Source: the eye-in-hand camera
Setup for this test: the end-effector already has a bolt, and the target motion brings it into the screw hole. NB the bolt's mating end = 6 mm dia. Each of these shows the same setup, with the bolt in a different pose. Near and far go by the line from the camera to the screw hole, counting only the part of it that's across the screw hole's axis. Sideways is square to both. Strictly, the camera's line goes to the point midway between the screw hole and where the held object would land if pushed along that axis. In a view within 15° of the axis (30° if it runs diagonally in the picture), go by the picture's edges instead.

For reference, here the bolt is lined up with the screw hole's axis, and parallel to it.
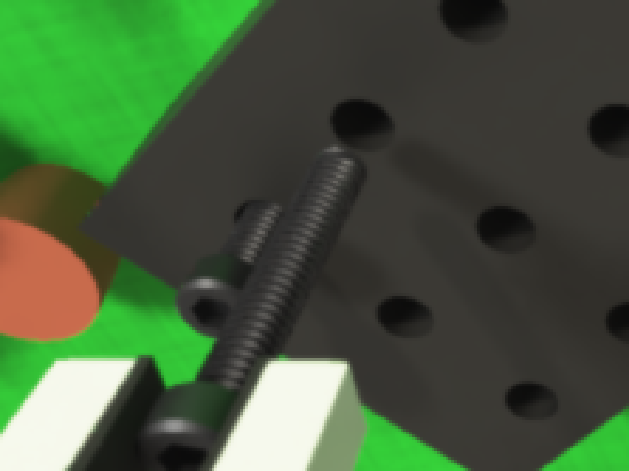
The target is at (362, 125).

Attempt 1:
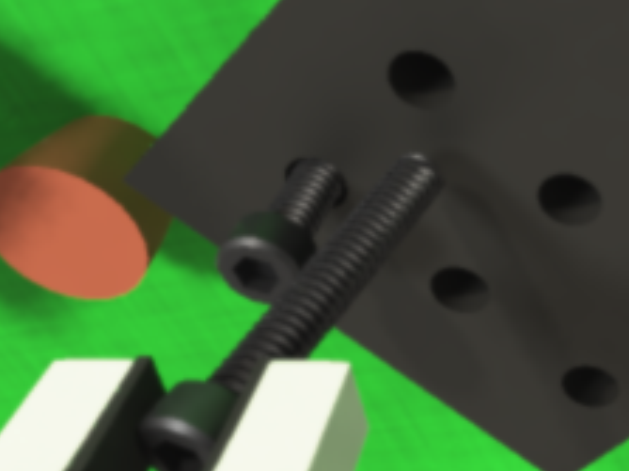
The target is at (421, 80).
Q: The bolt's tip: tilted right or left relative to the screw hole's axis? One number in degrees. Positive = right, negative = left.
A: +8
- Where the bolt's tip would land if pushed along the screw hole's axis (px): (431, 153)

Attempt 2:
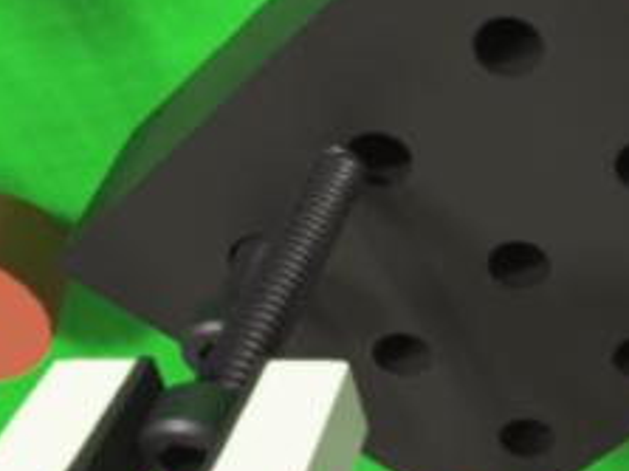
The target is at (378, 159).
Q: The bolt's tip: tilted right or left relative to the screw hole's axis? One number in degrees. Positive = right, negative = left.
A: +5
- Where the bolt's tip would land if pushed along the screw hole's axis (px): (343, 160)

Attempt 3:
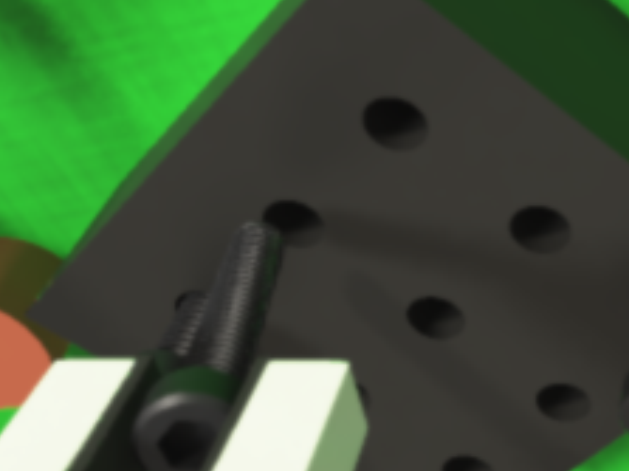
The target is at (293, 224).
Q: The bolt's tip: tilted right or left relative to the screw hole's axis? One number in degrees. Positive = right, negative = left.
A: -4
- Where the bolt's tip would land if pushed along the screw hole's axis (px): (284, 198)

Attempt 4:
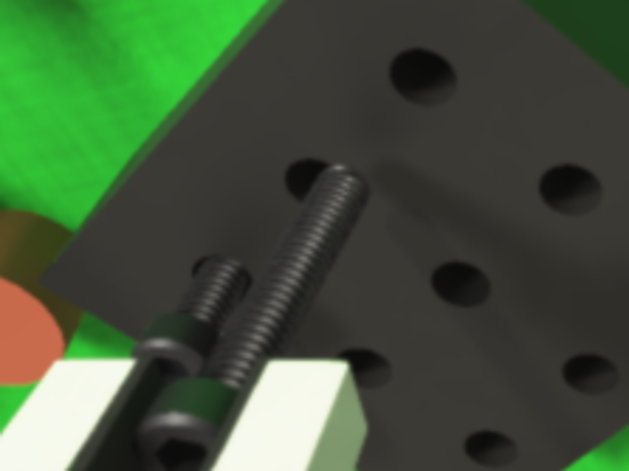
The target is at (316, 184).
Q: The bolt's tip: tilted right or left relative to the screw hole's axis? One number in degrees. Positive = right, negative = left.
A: +2
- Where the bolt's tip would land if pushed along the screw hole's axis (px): (359, 158)

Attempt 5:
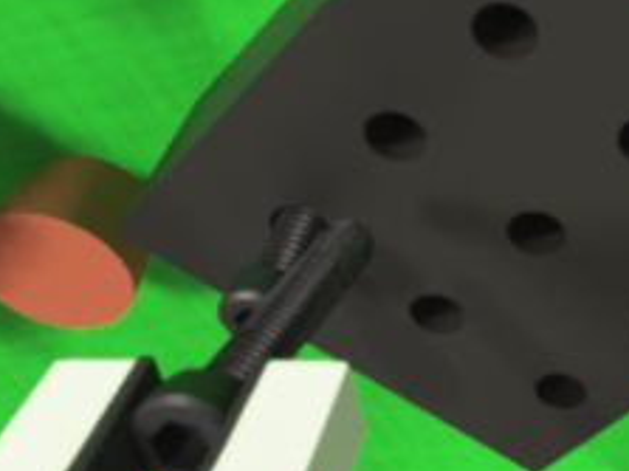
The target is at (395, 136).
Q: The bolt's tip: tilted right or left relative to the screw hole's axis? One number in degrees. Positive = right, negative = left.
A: +8
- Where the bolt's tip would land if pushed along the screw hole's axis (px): (377, 177)

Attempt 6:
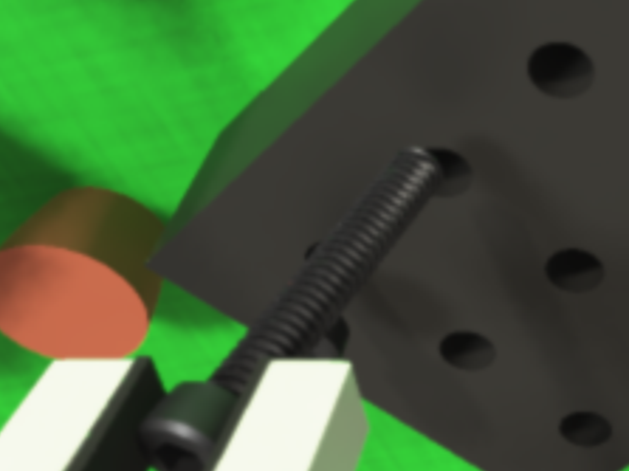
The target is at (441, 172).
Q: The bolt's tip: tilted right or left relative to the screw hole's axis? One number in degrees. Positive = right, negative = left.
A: +14
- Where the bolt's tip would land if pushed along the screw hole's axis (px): (435, 124)

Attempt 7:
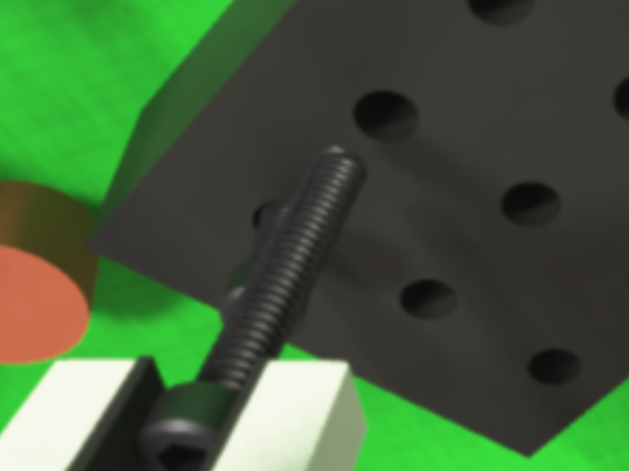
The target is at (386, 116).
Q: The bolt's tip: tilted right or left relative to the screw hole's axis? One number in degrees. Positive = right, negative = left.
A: +10
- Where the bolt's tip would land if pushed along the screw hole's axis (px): (350, 121)
